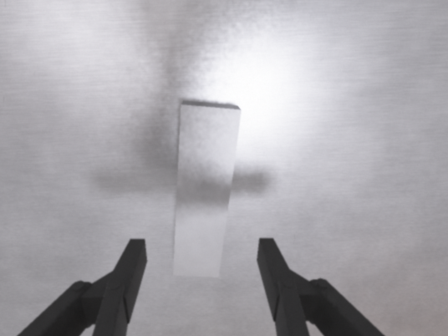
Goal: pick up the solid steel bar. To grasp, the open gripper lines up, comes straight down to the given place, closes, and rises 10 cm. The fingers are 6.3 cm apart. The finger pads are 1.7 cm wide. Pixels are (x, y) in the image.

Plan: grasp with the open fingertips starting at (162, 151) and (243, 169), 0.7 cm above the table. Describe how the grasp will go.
It swings in the fingers, since they grip too far from its center of mass.
